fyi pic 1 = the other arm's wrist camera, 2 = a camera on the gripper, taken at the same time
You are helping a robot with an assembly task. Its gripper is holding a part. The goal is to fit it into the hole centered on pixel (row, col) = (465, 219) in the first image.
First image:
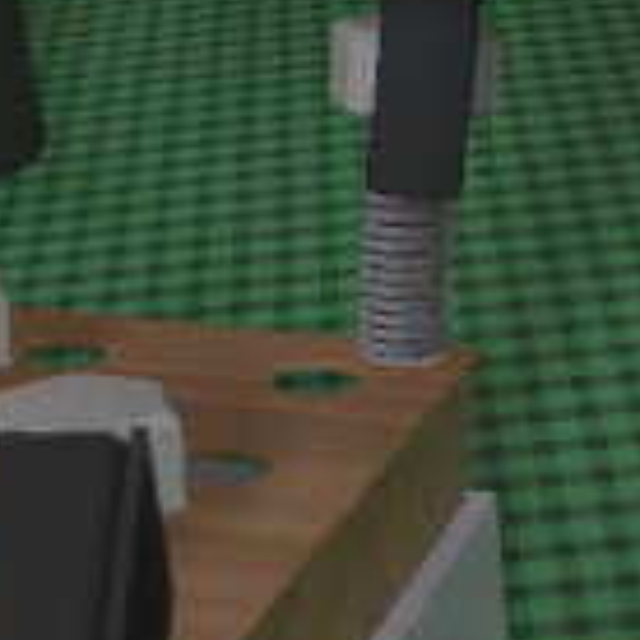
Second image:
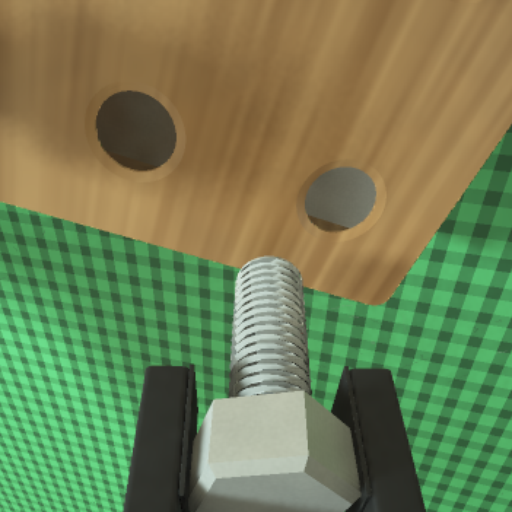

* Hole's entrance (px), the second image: [135, 135]
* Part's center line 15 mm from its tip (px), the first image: [406, 268]
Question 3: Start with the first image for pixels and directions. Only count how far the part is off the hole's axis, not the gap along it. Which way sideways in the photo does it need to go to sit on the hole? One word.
left
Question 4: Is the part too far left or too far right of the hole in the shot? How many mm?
Right, 30.5 mm
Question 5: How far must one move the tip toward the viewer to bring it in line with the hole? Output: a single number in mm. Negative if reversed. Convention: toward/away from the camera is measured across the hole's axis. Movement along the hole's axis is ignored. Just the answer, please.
28.0
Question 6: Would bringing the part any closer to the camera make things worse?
No
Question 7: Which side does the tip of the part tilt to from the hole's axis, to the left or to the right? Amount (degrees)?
2 degrees left
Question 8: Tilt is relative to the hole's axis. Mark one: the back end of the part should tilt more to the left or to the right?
left
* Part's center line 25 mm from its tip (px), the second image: [269, 359]
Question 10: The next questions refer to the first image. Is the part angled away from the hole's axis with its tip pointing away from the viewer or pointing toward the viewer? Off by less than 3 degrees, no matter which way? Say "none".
none
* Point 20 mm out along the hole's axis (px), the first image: [215, 344]
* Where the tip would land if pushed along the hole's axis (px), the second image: [267, 258]
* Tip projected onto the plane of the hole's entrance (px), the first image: [402, 404]
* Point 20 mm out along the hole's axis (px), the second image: [118, 179]
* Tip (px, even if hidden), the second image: [268, 281]
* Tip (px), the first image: [403, 352]
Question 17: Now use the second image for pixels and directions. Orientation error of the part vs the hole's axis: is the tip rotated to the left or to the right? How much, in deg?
2 degrees right
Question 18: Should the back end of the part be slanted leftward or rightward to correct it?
It should be slanted rightward.
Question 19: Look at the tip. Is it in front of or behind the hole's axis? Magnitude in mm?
26.2 mm behind
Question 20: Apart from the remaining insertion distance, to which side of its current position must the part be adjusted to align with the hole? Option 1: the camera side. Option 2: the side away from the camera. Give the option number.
1
